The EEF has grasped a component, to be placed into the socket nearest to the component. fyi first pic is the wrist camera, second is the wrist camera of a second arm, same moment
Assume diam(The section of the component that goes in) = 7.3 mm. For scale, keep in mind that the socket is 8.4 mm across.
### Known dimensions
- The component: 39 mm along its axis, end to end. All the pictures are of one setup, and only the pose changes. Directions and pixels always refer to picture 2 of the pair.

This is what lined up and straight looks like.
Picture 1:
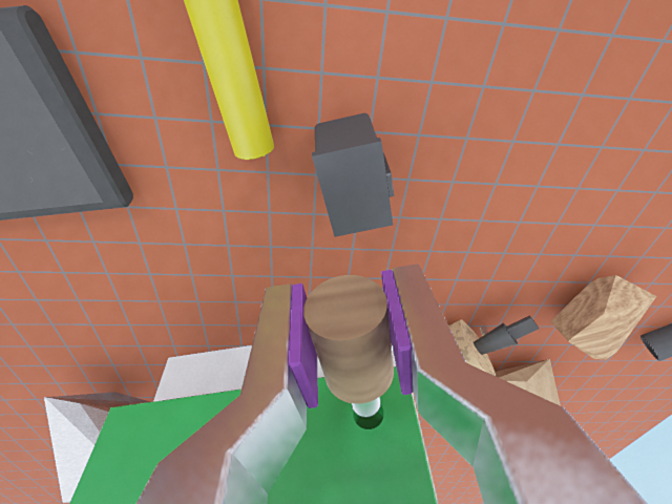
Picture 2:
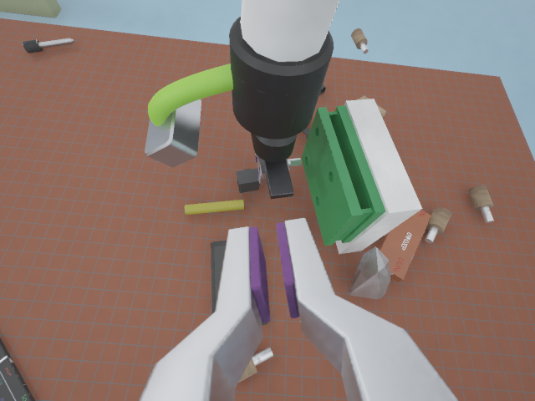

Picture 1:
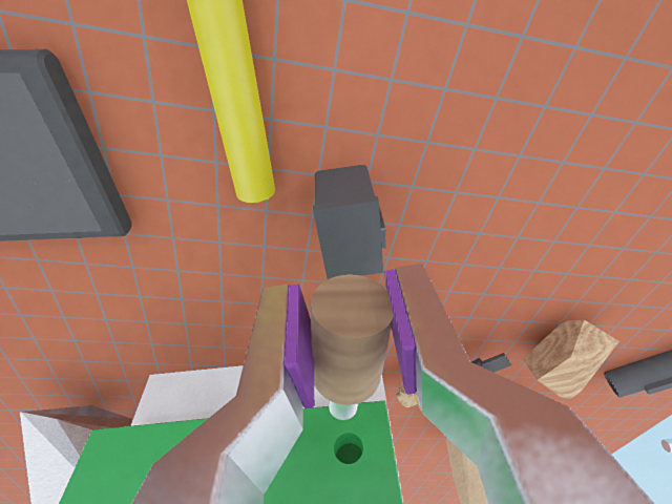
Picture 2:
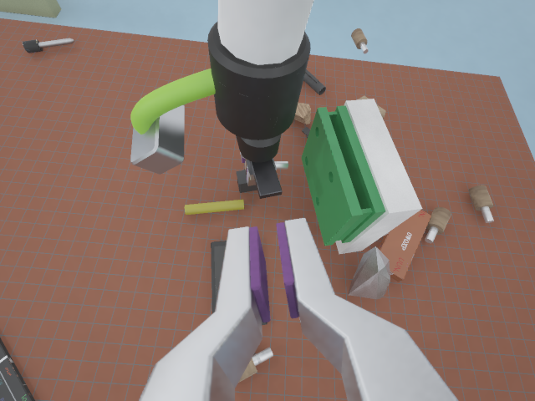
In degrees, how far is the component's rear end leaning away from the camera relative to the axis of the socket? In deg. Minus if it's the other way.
4
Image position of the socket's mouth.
(306, 161)
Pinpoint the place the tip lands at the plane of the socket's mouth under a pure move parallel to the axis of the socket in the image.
(305, 163)
